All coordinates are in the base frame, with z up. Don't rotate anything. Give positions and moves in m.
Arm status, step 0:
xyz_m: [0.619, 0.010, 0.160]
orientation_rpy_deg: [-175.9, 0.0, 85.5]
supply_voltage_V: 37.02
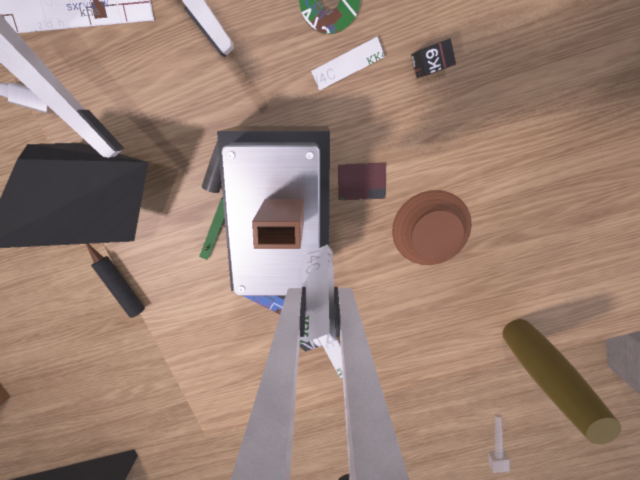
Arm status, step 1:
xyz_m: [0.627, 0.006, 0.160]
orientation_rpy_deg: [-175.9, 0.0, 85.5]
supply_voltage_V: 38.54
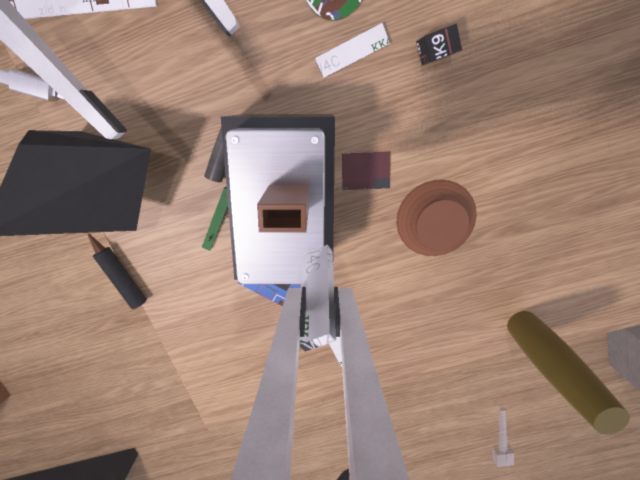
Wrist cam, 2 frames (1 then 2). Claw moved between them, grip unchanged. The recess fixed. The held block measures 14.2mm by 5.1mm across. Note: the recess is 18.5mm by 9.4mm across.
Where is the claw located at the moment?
[0.627, 0.006, 0.160]

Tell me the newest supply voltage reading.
38.54 V

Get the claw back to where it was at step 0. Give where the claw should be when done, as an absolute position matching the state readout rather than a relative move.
[0.619, 0.010, 0.160]
